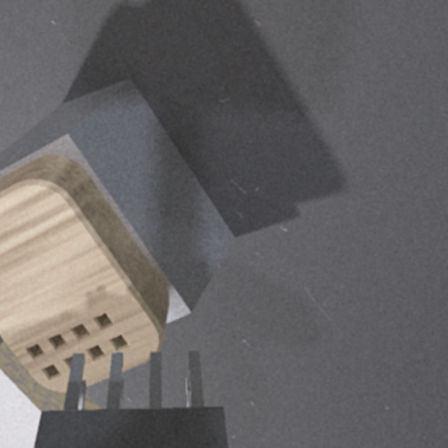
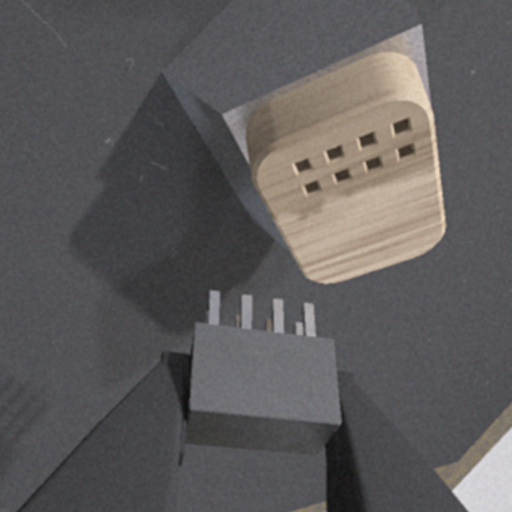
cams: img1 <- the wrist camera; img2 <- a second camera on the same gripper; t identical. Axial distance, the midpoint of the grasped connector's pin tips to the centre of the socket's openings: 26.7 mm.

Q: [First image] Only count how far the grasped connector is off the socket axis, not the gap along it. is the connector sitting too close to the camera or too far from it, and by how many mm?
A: too close to the camera, 30.5 mm
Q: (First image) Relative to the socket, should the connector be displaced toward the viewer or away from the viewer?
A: Away from the viewer
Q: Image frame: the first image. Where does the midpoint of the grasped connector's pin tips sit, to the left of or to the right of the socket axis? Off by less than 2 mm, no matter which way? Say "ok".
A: Right
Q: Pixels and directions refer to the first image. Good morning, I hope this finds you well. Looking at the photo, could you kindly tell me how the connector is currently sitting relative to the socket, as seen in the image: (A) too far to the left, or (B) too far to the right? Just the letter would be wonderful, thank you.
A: B
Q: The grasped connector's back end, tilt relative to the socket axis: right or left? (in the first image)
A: Right
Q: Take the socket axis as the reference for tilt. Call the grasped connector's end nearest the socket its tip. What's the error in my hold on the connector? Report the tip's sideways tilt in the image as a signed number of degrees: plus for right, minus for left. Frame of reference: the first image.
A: -9.5°
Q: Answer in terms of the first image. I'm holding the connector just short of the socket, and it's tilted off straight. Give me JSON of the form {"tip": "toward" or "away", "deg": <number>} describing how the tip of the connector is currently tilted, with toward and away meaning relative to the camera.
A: {"tip": "toward", "deg": 3.6}
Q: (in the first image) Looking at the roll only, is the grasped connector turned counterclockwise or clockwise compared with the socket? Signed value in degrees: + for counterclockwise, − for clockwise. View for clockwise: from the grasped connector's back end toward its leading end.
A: -33.7
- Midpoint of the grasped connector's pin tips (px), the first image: x=136, y=369
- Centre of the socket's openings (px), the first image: x=76, y=347
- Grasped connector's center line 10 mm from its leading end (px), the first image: x=134, y=421
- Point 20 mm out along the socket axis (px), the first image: x=51, y=419
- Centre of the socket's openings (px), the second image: x=354, y=159
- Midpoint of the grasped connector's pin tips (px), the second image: x=258, y=310
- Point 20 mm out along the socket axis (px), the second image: x=371, y=223
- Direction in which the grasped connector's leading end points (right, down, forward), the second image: [0.01, -0.86, 0.51]
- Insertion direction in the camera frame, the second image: [-0.12, -0.91, 0.40]
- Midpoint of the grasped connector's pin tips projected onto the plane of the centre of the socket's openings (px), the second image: x=246, y=229
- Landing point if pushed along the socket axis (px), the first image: x=156, y=277
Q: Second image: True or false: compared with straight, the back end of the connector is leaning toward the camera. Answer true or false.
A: true
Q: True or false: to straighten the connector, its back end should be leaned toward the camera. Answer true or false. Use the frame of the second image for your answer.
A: false
